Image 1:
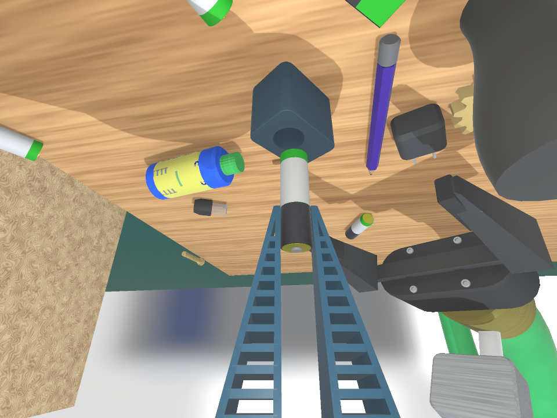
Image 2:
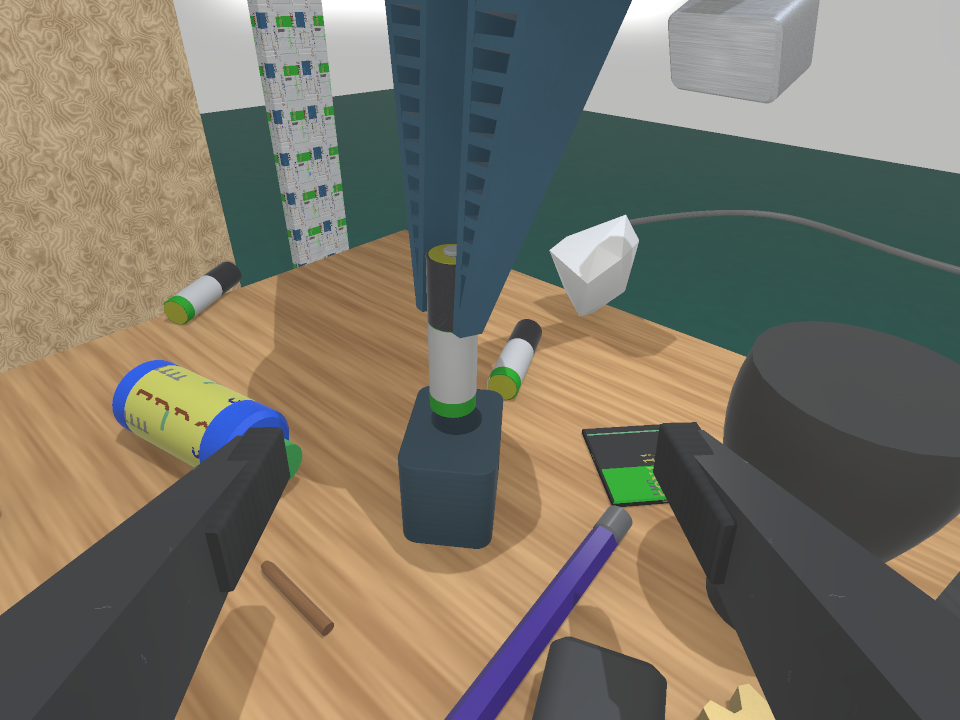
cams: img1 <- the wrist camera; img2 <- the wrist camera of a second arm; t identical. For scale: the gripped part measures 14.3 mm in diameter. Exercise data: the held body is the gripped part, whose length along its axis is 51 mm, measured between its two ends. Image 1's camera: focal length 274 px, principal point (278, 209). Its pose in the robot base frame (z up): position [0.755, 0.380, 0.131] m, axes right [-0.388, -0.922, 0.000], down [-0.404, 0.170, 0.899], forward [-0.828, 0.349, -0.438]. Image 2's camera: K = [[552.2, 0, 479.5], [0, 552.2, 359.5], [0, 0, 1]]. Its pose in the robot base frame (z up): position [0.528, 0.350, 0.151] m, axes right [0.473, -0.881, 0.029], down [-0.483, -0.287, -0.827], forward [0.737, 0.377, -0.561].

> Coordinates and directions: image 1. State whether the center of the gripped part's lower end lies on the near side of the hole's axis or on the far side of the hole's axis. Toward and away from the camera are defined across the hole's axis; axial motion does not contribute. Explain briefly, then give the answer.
Image 1: leading end at (293, 156), hole at (288, 138)
Image 2: leading end at (452, 403), hole at (456, 417)
Let g be the gap along the axis, d the offset away from image 1's camera, and s the offset to the right in image 1
s ≈ 2.4 mm
In image 1 it looks 9.1 mm out along the axis: 0.76 g + 0.65 d - 0.01 s = 9.1
In image 2 it looks 4.2 mm out along the axis: 0.76 g - 0.42 d - 0.49 s = 4.2
Solving: g = 9.0 mm, d = 3.5 mm
So: far side
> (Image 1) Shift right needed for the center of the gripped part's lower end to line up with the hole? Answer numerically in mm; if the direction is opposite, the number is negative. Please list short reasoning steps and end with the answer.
Leading end at (293, 156), hole at (288, 138)
Gap along the axis ≈ 9.0 mm
Pushed straight in, it lands at (293, 143)
Its miss has a component of 4.4 px right
Scale that way ≈ 1.88 px/mm
Offset = 4.4 / 1.88 = 2.3 mm
So: -2.3
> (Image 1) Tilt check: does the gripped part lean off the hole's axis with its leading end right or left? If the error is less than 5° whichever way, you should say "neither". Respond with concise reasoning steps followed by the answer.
Leading end at (293, 156)
50 mm back along its center line: (296, 248)
If it were straight, that would be at (296, 248)
The difference has a component of 0.0 px right
At about 2.25 px/mm, that's 0.0 / 2.25 = 0.0 mm
Its back end leans asin(0.0 / 50) = 0° that way
So: neither
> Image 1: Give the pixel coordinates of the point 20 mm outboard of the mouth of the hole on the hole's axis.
(289, 170)
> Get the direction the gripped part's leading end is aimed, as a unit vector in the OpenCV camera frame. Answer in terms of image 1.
[0.00, -0.90, 0.44]
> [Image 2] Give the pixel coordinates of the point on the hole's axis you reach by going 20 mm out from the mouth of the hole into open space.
(456, 367)
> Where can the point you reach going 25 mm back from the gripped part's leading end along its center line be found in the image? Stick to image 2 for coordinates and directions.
(453, 335)
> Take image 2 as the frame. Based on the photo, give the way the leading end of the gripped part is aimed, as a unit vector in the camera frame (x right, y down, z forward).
[-0.03, 0.83, 0.56]
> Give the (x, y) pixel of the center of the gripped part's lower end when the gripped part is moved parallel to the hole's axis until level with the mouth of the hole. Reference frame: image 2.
(452, 425)
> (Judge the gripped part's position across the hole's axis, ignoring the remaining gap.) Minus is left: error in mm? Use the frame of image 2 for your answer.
-1.2 mm
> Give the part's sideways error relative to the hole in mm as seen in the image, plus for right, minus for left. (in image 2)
-1.2 mm
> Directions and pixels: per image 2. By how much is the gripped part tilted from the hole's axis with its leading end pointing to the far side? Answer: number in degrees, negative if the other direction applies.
0
